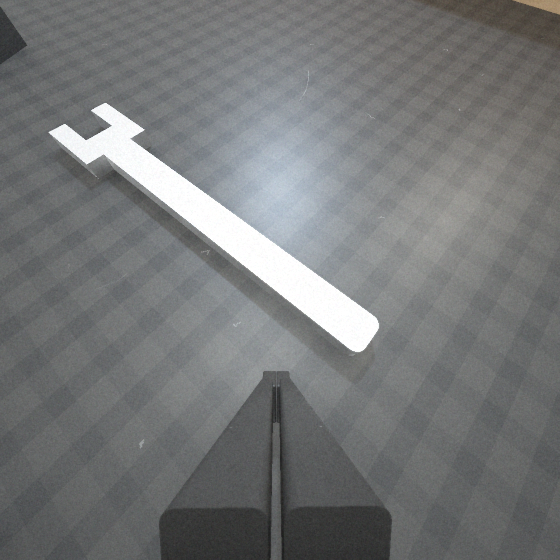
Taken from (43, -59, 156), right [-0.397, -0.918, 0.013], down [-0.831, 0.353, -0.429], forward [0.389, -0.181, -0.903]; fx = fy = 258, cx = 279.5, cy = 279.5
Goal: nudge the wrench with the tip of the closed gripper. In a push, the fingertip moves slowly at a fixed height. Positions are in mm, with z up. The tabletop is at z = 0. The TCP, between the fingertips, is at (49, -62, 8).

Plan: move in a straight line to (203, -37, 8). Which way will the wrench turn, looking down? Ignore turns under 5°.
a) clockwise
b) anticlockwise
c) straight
c

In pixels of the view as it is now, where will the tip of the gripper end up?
(164, 196)

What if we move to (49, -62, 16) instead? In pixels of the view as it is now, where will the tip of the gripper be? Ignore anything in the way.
(276, 387)
